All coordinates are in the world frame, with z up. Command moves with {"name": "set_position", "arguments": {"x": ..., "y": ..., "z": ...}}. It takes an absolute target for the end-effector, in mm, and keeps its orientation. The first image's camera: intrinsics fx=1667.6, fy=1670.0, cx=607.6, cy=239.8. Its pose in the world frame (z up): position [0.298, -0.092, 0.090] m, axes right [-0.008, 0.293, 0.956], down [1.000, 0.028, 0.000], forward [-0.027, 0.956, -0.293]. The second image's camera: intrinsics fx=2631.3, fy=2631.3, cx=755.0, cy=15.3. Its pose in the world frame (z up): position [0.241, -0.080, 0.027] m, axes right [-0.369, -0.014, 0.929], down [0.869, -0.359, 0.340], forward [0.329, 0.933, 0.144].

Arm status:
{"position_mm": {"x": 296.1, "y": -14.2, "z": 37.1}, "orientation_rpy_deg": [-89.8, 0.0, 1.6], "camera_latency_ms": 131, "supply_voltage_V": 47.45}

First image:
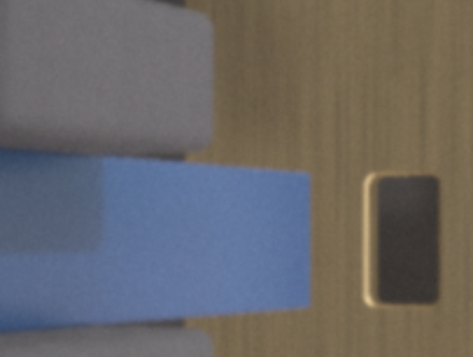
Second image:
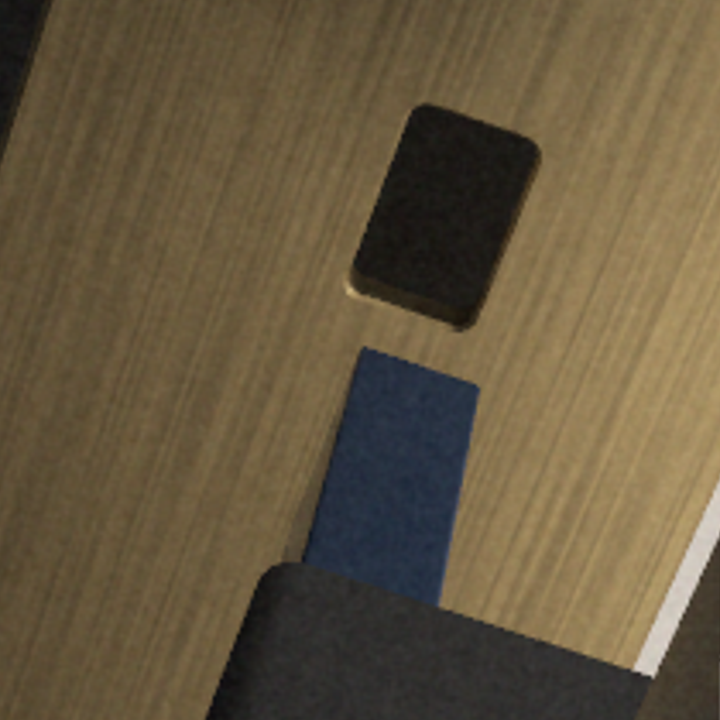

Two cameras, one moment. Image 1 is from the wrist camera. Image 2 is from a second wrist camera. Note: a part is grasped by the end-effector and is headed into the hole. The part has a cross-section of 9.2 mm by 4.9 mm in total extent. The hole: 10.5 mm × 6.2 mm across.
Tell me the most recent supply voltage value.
47.45 V
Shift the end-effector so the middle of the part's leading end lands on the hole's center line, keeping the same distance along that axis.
{"name": "set_position", "arguments": {"x": 296.1, "y": -14.2, "z": 37.1}}
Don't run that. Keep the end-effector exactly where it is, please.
{"name": "set_position", "arguments": {"x": 296.1, "y": -14.2, "z": 37.1}}
